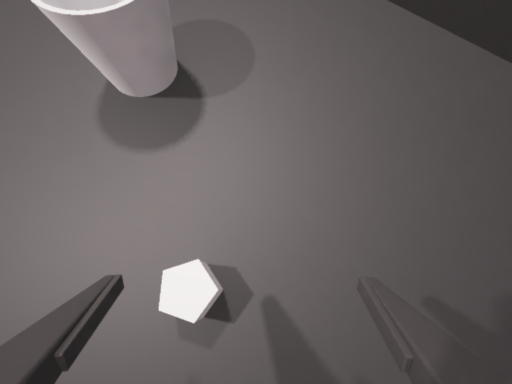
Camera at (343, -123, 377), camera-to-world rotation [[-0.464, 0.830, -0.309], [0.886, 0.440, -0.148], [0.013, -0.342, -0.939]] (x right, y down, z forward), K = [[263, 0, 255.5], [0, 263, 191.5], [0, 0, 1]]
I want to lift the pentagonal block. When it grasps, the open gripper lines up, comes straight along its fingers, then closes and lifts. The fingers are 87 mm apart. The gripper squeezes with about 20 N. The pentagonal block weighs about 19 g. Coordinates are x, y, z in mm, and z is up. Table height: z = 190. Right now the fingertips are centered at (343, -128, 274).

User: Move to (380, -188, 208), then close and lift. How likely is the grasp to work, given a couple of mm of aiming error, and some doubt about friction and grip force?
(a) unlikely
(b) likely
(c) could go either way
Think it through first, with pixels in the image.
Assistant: Open fingertips: (53, 291) and (200, 292)
Their height above the table: 18 mm
Way in: a finger hits the pentagonal block at (195, 317).
Answer: a

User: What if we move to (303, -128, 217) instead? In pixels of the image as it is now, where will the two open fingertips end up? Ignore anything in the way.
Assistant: (205, 223) and (345, 224)

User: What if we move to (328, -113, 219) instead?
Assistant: (205, 272) and (355, 273)

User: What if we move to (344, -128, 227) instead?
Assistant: (162, 285) and (324, 286)

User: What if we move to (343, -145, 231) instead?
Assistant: (134, 267) and (297, 268)
